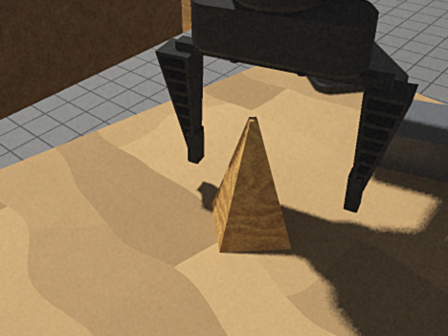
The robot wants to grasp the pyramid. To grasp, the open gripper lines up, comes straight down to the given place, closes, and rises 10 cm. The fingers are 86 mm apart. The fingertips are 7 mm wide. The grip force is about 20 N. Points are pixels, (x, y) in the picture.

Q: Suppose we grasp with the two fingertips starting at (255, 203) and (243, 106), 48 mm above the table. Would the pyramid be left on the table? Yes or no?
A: No
